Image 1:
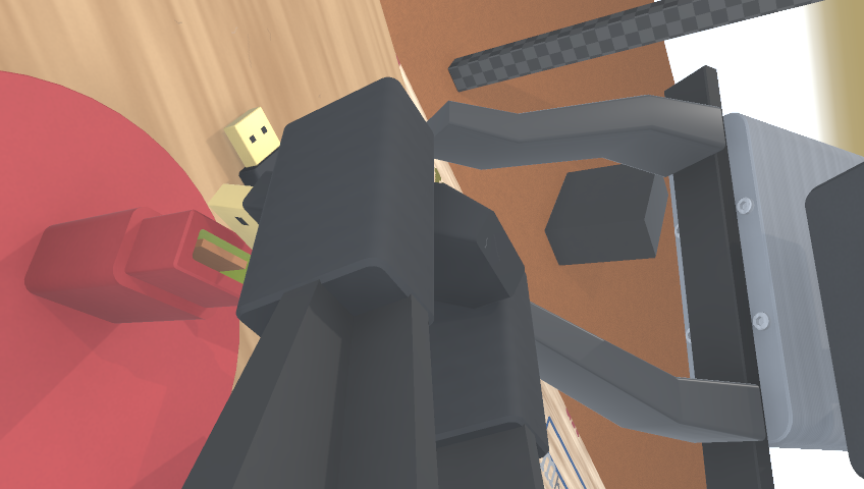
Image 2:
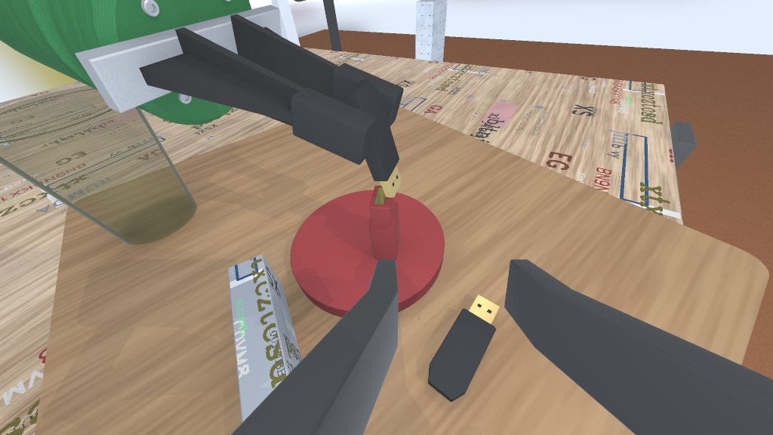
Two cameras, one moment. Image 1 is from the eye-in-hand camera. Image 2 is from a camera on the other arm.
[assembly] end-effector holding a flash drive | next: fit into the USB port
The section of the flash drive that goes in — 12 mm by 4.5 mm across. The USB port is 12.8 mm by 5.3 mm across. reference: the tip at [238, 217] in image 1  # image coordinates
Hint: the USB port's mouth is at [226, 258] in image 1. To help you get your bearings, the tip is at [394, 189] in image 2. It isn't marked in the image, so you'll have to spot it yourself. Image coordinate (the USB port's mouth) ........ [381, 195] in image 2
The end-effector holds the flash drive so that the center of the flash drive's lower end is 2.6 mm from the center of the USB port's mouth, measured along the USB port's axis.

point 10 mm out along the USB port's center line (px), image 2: [380, 180]
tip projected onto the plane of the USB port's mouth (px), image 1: [227, 219]
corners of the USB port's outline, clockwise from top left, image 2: [378, 187], [388, 188], [385, 204], [374, 204]
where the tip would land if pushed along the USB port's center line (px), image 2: [394, 193]
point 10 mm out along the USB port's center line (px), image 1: [269, 253]
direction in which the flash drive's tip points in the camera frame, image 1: [-0.79, -0.11, 0.60]
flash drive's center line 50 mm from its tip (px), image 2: [358, 87]

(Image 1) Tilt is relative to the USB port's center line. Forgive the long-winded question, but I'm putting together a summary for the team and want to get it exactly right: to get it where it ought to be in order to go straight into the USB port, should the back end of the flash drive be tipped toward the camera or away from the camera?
Away

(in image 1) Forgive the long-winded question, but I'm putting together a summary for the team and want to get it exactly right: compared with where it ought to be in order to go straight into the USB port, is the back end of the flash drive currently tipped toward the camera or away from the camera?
Toward

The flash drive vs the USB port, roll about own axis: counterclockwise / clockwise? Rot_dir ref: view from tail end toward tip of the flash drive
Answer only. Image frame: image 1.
clockwise

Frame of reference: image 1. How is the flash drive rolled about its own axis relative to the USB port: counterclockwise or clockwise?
clockwise

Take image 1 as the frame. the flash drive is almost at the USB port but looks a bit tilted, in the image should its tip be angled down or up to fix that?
its tip should be angled down.

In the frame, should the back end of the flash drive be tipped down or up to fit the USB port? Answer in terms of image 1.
up
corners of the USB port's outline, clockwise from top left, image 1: [200, 227], [258, 259], [251, 287], [191, 258]

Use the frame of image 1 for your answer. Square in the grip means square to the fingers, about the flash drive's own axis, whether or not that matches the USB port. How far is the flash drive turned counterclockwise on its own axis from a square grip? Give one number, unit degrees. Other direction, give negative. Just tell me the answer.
0

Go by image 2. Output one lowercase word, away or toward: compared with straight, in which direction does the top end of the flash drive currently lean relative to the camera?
away

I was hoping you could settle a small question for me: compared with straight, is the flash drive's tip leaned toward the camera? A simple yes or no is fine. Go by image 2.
Yes
